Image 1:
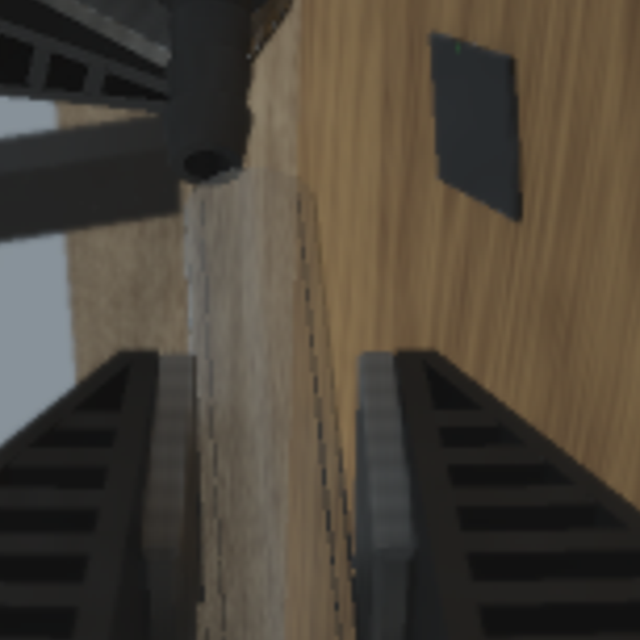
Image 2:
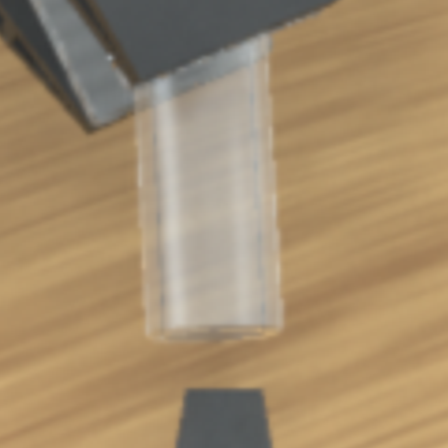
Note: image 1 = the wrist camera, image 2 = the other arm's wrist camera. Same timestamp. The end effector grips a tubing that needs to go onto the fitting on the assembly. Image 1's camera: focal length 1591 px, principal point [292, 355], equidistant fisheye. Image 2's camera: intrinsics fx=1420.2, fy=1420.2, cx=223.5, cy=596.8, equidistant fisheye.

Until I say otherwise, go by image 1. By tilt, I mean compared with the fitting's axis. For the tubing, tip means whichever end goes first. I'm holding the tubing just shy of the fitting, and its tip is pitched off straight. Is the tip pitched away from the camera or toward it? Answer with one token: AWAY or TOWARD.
AWAY
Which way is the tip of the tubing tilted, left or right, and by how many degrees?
Left, 4 degrees
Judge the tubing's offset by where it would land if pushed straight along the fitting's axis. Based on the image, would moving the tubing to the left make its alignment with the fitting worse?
No
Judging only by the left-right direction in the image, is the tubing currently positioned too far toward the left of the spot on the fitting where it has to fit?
No
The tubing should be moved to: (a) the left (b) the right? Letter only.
a
